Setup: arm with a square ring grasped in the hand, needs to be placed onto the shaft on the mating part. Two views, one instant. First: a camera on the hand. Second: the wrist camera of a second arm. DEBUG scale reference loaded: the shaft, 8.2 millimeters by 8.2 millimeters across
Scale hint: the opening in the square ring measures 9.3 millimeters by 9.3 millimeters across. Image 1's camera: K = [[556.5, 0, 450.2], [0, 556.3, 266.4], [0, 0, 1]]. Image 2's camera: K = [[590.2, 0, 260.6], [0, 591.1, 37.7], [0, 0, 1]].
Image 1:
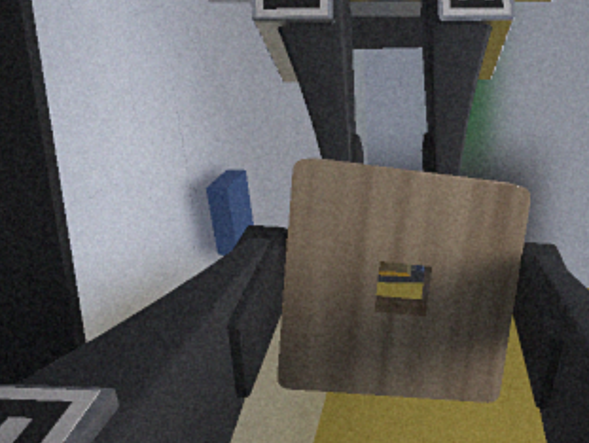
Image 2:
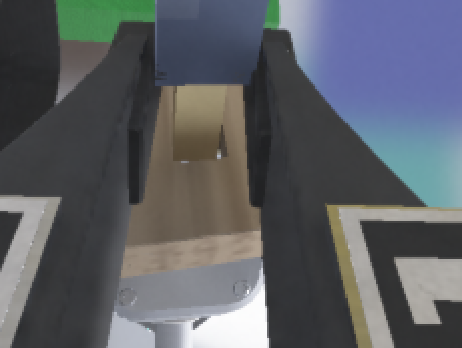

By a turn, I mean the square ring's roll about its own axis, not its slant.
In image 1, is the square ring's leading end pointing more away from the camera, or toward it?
Away
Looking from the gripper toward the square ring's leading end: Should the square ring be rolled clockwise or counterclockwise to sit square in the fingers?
Counterclockwise
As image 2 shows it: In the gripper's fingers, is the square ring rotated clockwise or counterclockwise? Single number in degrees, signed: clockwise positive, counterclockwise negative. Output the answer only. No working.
-3.3
